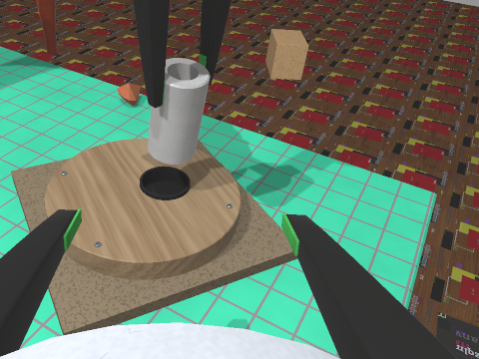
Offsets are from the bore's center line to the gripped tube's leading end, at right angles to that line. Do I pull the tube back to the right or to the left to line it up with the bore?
left
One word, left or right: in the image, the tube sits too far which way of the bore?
right
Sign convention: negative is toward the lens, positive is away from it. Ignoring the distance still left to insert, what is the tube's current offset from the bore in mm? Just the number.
-6.2
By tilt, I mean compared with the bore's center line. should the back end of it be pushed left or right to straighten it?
left
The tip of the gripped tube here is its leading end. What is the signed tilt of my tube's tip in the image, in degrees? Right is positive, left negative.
-4°
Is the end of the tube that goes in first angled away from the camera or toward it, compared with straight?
away
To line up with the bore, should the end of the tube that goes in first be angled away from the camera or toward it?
toward
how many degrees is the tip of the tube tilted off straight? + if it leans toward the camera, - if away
-7°
